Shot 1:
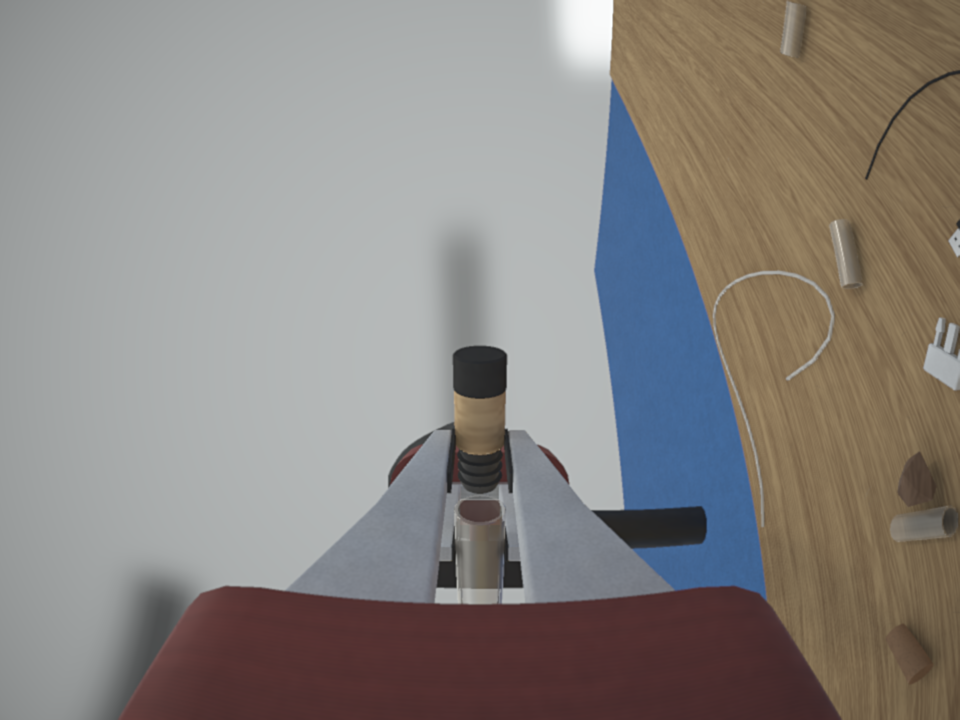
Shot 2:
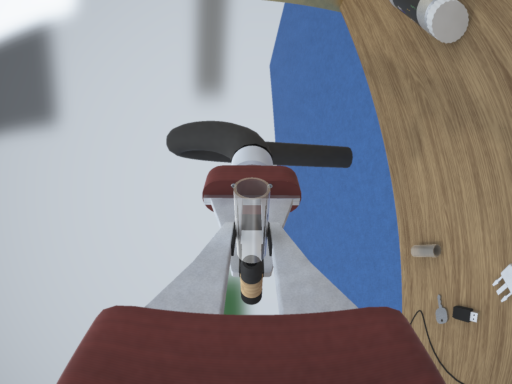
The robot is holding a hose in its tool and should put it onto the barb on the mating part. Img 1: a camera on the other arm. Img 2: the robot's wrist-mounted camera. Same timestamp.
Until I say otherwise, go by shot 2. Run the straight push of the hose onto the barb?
Yes. It's lined up and straight, so slide it straight on.
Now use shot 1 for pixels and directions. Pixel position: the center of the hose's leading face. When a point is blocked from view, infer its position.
(479, 508)
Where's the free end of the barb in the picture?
(480, 484)
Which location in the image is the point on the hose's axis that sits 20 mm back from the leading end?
(479, 550)
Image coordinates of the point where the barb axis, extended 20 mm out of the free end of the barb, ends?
(480, 529)
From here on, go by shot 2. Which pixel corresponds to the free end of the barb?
(251, 261)
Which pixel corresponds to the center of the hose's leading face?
(251, 251)
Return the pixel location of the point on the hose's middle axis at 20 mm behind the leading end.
(251, 229)
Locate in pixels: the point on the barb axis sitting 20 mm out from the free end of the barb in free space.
(251, 241)
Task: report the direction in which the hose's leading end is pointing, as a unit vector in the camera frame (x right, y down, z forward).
[-0.02, 0.79, 0.61]
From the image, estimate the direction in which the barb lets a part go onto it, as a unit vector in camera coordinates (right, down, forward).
[-0.02, 0.79, 0.61]
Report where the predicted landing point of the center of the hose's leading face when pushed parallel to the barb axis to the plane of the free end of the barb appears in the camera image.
(251, 261)
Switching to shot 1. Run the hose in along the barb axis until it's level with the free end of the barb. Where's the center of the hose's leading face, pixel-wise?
(479, 484)
